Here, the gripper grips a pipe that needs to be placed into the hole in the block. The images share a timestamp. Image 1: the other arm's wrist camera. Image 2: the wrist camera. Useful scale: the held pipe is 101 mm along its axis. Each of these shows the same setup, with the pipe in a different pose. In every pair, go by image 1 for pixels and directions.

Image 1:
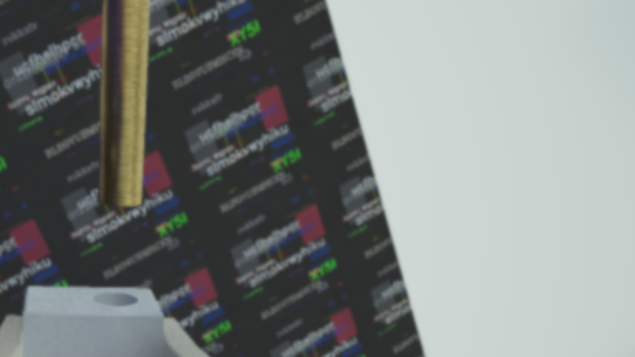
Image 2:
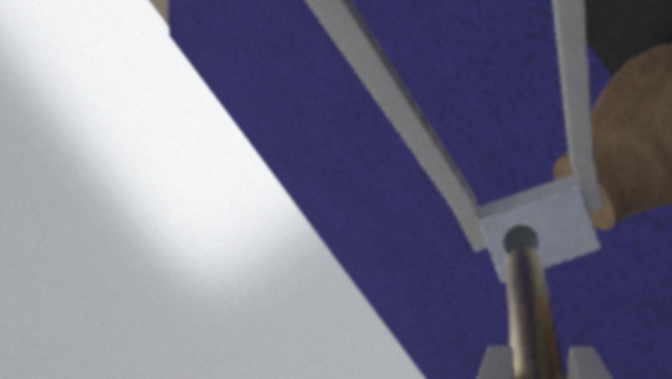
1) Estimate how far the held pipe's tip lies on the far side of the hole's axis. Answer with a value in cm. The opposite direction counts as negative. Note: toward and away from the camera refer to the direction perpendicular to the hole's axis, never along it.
0.00
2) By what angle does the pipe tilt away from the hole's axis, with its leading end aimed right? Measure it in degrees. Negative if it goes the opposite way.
0
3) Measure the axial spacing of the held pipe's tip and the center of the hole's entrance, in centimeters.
2.38 cm

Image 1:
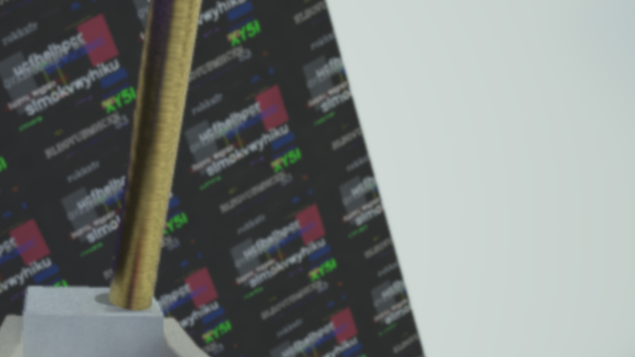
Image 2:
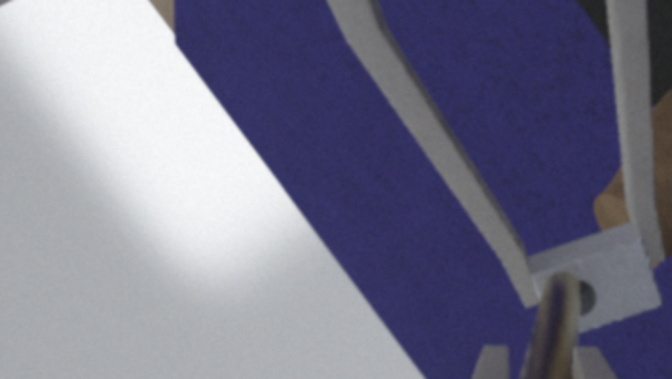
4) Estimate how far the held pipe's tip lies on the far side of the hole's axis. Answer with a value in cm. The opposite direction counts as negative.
-0.36
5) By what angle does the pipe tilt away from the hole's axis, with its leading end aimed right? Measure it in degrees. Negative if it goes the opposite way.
-6
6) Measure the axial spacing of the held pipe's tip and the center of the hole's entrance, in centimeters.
0.09 cm

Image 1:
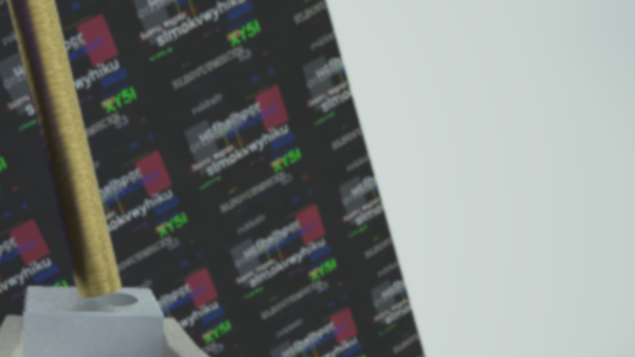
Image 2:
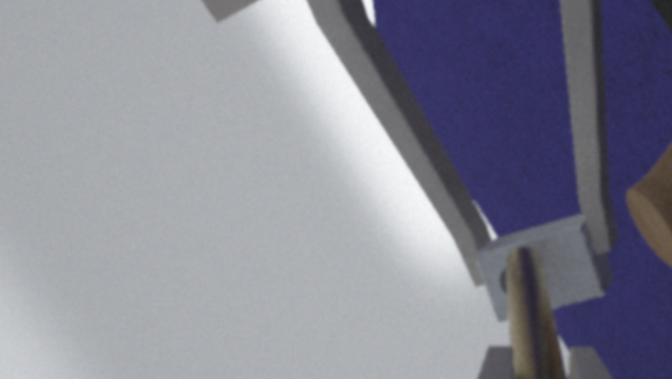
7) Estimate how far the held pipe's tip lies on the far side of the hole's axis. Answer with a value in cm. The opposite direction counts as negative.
-0.52
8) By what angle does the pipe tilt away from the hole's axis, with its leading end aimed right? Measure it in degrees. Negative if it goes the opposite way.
15
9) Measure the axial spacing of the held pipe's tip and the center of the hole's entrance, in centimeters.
0.34 cm
